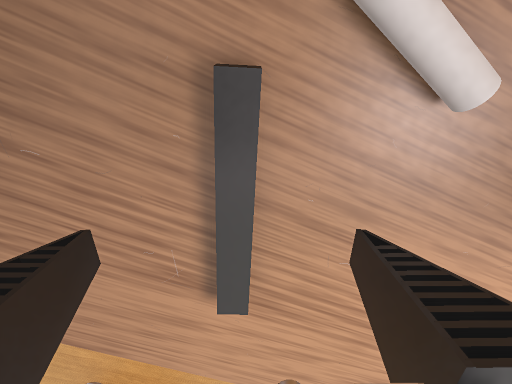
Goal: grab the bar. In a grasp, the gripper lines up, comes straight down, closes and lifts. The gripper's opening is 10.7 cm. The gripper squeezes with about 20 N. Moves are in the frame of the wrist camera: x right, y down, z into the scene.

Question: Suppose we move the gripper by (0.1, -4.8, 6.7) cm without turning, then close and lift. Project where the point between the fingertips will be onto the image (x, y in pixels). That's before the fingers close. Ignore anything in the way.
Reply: (237, 153)

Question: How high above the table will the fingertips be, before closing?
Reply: 2.7 cm

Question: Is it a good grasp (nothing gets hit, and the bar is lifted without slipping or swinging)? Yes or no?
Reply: No

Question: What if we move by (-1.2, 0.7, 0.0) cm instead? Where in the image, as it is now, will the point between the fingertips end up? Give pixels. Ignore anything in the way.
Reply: (197, 262)

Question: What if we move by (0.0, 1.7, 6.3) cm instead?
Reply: (235, 254)

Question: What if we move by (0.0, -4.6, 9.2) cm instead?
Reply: (238, 159)

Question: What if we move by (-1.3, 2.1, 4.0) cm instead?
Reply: (209, 271)

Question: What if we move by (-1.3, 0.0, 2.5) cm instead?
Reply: (205, 237)

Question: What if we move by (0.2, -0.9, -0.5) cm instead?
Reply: (229, 227)

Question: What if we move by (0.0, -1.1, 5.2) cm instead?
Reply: (234, 212)
